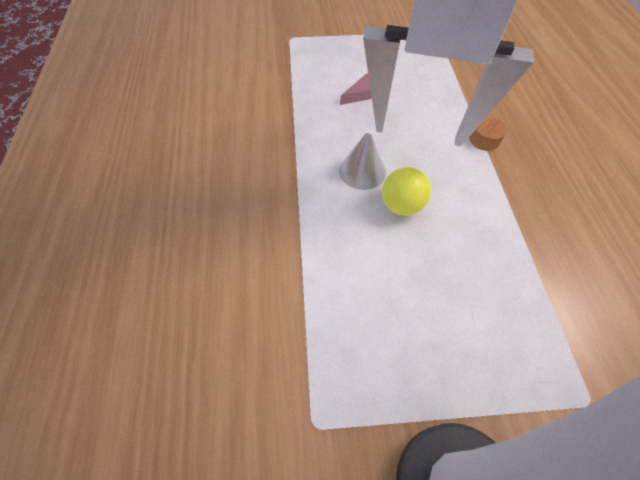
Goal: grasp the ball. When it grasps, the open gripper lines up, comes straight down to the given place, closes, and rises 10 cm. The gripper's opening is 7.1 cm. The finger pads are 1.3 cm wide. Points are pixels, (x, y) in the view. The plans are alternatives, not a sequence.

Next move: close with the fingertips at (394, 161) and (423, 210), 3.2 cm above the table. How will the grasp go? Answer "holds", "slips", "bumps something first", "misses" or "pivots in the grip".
holds

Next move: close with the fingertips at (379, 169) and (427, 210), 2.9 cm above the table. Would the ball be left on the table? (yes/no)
no

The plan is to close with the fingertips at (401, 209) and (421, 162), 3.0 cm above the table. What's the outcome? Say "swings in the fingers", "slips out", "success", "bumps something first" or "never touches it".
success

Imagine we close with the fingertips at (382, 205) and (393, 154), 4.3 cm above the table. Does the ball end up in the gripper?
No.

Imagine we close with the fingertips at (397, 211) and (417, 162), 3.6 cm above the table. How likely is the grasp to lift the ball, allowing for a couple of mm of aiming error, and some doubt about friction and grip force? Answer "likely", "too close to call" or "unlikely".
too close to call

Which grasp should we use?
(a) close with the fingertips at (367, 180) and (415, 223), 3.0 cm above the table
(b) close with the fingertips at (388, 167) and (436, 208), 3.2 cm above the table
(b)
